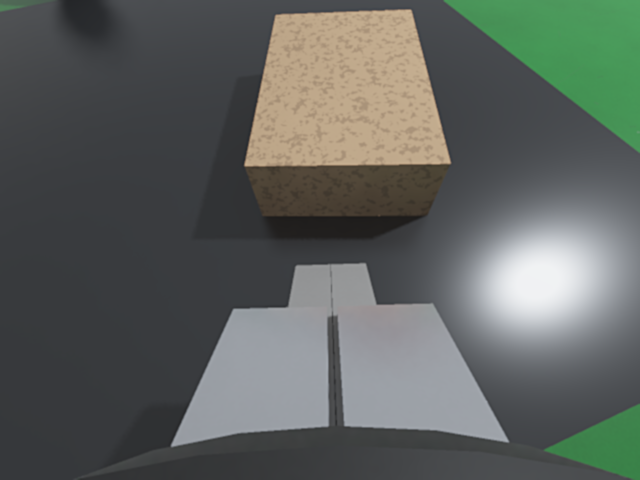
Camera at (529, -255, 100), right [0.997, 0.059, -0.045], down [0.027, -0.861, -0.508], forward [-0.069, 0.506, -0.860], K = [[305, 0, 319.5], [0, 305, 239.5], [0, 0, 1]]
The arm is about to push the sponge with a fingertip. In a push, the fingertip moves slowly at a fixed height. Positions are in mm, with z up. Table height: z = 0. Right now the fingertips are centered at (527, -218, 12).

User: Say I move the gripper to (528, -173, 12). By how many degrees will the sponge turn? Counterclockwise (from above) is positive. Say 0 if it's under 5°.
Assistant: 0
